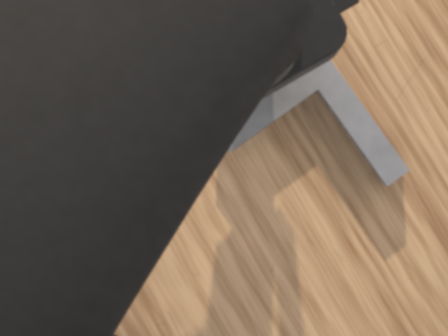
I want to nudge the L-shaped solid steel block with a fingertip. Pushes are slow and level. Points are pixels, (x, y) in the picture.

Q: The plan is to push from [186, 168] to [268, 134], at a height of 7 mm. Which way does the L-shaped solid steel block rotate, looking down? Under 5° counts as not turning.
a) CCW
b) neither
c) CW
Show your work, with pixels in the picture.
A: In the picture, it goes mostly right.
The center of mass is at [316, 114].
The push's line passes through the center of mass.
Pushing right, through the center of mass, slides it with almost no turn.
Answer: b
